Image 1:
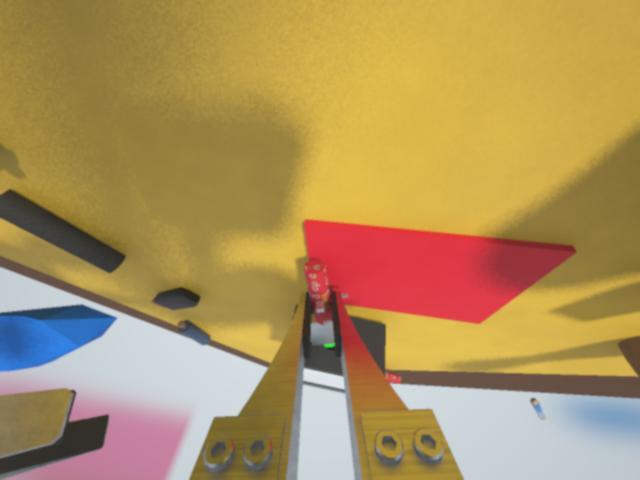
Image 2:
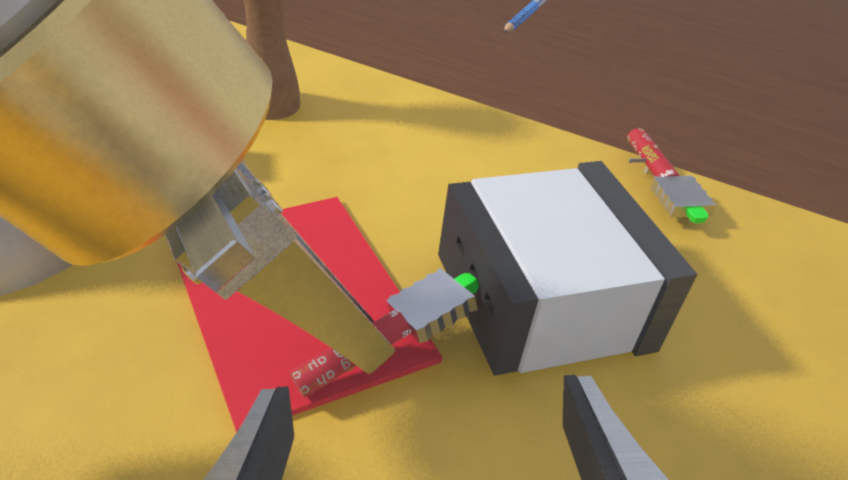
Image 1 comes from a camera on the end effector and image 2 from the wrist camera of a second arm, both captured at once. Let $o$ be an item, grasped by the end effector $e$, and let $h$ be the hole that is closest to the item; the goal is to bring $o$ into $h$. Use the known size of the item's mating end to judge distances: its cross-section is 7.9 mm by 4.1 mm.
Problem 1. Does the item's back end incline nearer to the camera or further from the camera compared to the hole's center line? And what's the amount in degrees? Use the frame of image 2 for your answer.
nearer, 4°

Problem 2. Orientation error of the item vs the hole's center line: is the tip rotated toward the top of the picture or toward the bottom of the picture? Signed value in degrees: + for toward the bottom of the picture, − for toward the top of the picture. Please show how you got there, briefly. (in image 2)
Tip at [473, 279]
50 mm back along its center line: [344, 355]
If it were straight, that would be at [325, 301]
The difference has a component of 56.7 px toward the bottom of the picture
At about 3.21 px/mm, that's 56.7 / 3.21 = 17.7 mm
Its back end leans asin(17.7 / 50) = 21° that way, so its tip points toward the top of the picture
Answer: -21

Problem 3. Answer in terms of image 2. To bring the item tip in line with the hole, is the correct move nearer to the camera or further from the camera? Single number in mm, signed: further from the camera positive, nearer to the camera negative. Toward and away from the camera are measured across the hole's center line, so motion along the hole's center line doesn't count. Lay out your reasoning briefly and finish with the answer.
Image 2: tip at [473, 279], hole at [474, 273]
Image 1: tip at [329, 344], hole at [332, 346]
Let g be the gap along the axis, d the offset away from image 2's camera, and s the offset downward in image 2
s ≈ 2.0 mm
In image 2 it looks 0.7 mm out along the axis: 0.94 g + 0.34 d = 0.7
In image 1 it looks -0.3 mm out along the axis: 0.29 g + 0.93 d + 0.23 s = -0.3
Solving: g = 1.2 mm, d = -1.2 mm
Answer: 1.2

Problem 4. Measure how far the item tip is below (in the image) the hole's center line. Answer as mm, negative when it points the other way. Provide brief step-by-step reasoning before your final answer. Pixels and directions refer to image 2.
Tip at [473, 279], hole at [474, 273]
Gap along the axis ≈ 1.2 mm
Pushed straight in, it lands at [476, 278]
Its miss has a component of 6.0 px toward the bottom of the picture
Scale that way ≈ 2.97 px/mm
Offset = 6.0 / 2.97 = 2.0 mm
Answer: 2.0

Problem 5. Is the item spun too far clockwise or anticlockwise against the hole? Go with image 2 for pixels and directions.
anticlockwise
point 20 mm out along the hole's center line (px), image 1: [339, 337]
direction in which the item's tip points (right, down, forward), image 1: [0.12, 0.77, 0.62]
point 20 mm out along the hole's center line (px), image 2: [417, 281]
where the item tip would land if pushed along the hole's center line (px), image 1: [329, 345]
